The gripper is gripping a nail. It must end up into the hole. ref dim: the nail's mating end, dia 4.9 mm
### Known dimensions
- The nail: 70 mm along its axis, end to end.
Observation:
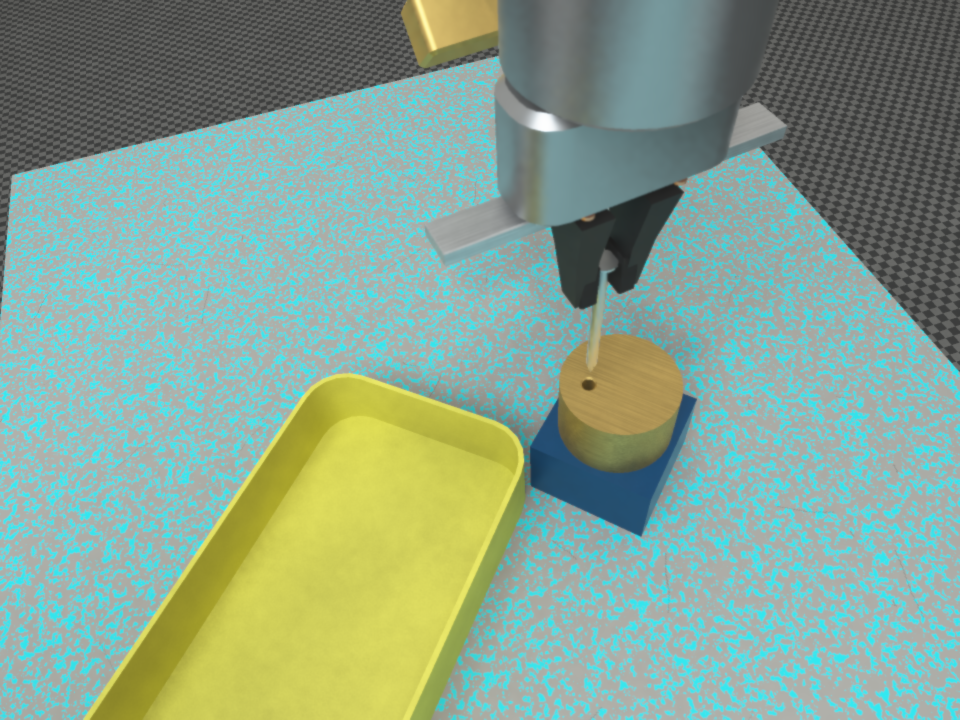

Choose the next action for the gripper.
It's lined up and straight, so guide it straight in.

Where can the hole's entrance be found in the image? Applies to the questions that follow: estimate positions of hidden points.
[588, 383]

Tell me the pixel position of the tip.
[590, 371]

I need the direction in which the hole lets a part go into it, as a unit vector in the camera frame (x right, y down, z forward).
[0.06, 0.59, 0.80]

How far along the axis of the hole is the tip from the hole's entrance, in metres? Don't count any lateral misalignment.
0.0096 m

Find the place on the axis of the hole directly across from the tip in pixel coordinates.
[589, 371]

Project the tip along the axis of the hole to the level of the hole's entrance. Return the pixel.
[589, 383]
